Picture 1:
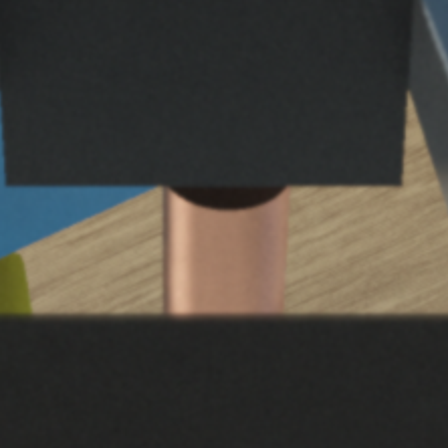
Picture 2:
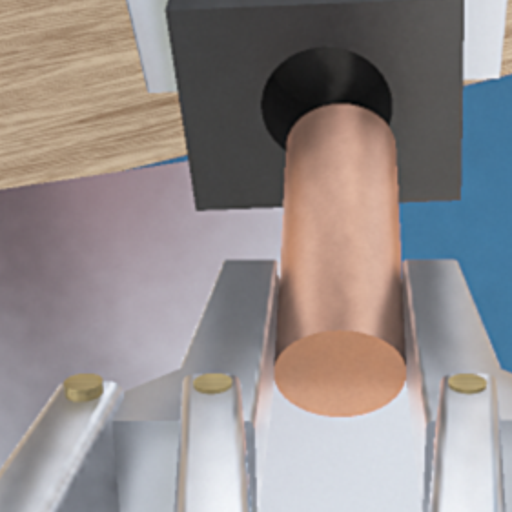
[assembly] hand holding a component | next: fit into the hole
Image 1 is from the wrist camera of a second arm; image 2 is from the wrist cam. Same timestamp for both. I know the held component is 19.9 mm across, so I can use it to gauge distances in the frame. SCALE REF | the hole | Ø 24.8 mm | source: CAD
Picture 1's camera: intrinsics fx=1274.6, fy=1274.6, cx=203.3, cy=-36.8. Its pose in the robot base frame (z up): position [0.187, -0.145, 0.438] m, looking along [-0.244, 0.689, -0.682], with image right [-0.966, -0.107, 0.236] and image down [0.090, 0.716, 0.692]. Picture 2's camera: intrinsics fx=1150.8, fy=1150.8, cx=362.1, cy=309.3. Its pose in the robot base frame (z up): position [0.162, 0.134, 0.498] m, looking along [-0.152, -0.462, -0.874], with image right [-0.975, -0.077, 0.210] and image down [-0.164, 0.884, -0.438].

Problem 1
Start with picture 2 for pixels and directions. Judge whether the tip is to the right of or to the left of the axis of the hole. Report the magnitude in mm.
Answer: Right, 3 mm
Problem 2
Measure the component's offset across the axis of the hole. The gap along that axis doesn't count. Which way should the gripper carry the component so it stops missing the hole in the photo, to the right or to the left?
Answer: It should carry it to the left.
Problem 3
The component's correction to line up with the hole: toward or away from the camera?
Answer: Toward
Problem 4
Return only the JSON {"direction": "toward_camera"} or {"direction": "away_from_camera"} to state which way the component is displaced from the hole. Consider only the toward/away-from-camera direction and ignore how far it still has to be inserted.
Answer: {"direction": "away_from_camera"}
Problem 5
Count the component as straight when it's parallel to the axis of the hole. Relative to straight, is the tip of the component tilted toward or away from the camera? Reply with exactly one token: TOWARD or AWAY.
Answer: TOWARD
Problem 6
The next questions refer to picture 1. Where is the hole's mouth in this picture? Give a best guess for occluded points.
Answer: (210, 116)
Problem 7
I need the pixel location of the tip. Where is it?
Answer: (226, 170)
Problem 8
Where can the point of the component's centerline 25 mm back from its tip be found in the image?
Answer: (223, 294)
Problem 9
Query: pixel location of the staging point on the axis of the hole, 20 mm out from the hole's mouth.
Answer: (210, 232)
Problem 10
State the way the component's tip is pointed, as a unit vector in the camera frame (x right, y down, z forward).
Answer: [0.01, -0.89, -0.46]
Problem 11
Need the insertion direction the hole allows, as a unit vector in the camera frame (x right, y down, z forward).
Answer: [0.00, -0.94, -0.35]
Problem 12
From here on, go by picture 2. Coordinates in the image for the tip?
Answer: (341, 149)
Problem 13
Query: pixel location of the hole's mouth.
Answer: (327, 107)
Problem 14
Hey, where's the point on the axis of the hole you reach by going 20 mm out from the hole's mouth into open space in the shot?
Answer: (326, 163)
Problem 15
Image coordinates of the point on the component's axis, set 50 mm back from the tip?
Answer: (340, 354)
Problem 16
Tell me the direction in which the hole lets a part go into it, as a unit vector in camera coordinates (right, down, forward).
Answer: [-0.02, -0.62, 0.78]
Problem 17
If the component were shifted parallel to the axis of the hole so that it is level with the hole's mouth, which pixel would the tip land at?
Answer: (341, 120)
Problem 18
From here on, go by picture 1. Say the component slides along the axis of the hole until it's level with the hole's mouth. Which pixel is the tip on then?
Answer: (227, 107)
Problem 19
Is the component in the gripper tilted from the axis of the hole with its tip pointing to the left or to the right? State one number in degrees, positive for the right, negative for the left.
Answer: 1
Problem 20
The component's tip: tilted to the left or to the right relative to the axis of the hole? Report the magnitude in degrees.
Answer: Right, 1°
